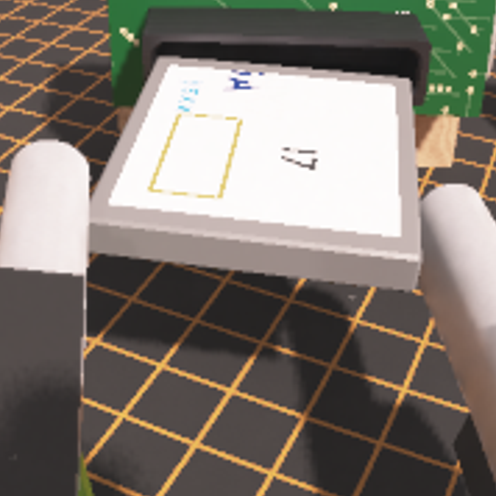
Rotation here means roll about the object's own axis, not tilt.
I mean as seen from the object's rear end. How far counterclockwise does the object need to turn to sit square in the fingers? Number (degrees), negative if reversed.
-9
